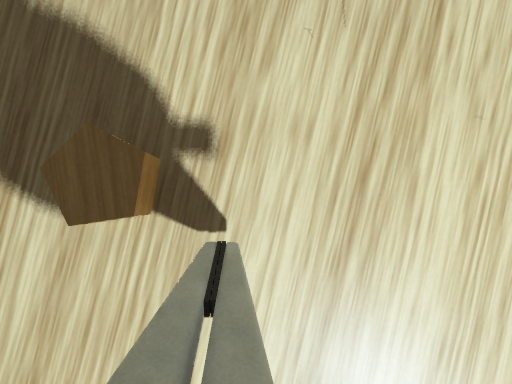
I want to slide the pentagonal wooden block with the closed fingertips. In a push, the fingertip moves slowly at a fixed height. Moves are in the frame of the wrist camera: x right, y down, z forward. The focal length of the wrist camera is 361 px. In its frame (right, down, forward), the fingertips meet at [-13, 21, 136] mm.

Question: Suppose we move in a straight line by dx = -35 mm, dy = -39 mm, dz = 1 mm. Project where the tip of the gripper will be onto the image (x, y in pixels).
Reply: [128, 144]

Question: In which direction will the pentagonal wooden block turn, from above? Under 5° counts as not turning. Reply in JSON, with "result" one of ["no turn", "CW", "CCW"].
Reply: {"result": "CCW"}
